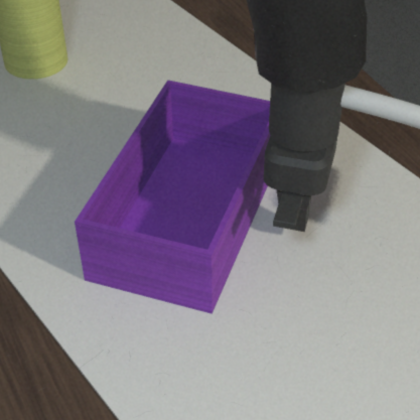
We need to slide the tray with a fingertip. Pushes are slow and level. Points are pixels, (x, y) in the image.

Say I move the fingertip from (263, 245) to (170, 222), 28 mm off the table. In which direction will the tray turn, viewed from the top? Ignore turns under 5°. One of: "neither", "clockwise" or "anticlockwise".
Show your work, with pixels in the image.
In the image, it goes mostly left.
The center of mass is at (188, 195). Projected to the push's height, it's at (188, 189).
The push's line passes below the center of mass.
Pushing left, below the center of mass, turns it clockwise.
Answer: clockwise
